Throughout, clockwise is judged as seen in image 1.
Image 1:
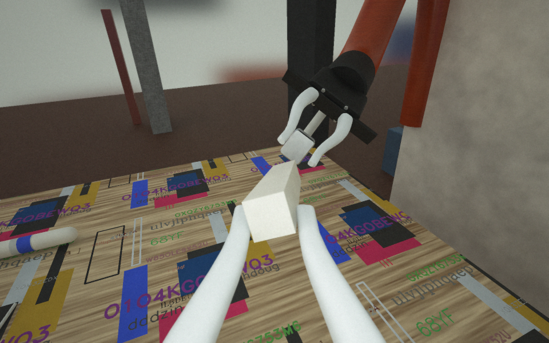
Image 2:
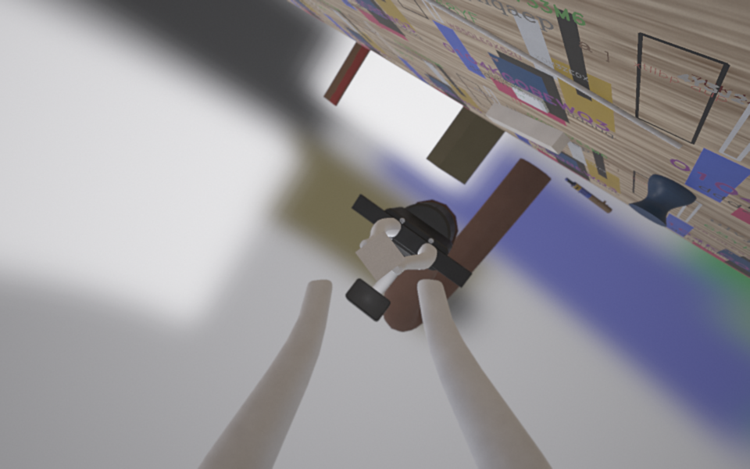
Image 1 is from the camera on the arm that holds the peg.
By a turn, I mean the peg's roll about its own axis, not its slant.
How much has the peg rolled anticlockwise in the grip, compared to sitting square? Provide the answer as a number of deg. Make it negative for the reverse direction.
+16.2
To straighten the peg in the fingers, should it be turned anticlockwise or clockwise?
clockwise
